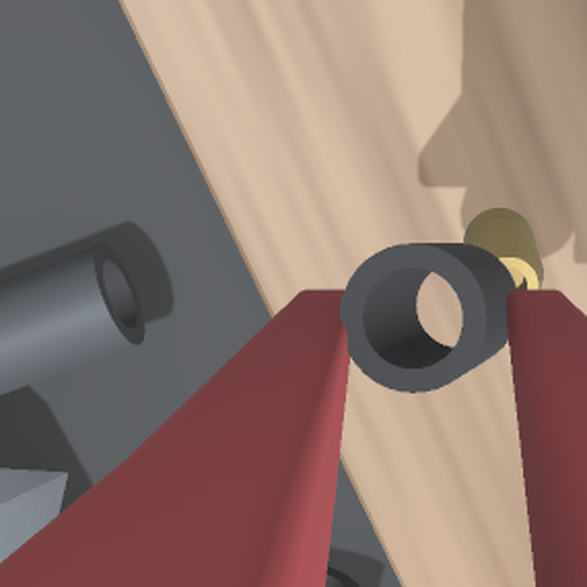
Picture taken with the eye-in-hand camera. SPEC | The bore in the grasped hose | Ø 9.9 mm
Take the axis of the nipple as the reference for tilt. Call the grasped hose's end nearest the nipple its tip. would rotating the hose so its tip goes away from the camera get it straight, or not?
no
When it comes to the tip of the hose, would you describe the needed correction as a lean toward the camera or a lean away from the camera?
Toward
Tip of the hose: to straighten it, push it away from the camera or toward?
Toward
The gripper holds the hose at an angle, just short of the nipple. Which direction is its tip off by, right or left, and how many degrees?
Right, 8 degrees
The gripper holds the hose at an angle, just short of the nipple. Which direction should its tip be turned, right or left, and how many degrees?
Left, 8 degrees
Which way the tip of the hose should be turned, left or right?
It should be turned to the left.
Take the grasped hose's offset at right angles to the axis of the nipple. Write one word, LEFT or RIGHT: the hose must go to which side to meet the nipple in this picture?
RIGHT
